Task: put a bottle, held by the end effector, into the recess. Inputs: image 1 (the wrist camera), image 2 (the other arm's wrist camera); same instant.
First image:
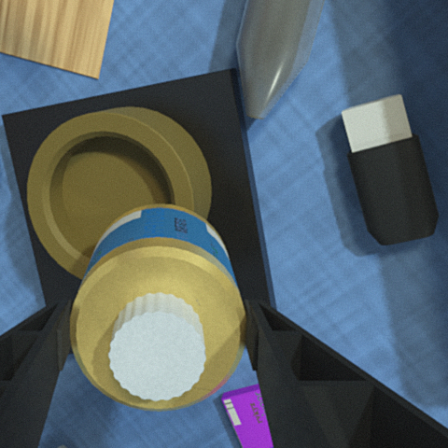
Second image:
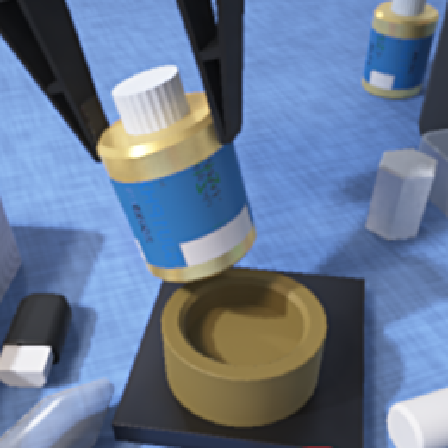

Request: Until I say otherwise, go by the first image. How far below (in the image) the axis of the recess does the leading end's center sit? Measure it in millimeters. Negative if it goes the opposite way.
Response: 18.2
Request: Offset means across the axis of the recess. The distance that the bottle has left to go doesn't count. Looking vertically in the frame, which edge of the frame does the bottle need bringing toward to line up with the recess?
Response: The top edge
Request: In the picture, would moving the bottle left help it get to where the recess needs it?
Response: Yes
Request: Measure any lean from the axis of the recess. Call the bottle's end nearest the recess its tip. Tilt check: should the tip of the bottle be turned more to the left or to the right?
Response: right
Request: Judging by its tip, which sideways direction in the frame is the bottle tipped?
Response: Left
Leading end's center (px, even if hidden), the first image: (160, 268)
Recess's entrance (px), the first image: (106, 202)
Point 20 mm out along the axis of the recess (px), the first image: (83, 216)
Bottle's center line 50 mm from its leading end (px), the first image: (158, 333)
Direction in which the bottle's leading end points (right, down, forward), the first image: [0.00, -0.21, 0.98]
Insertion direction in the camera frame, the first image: [0.29, -0.21, 0.93]
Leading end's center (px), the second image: (202, 251)
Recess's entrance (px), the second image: (244, 318)
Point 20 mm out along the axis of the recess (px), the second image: (245, 276)
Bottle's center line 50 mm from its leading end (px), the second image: (158, 122)
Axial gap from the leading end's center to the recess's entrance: 12.8 mm
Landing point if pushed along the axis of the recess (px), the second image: (203, 277)
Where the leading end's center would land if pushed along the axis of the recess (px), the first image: (171, 257)
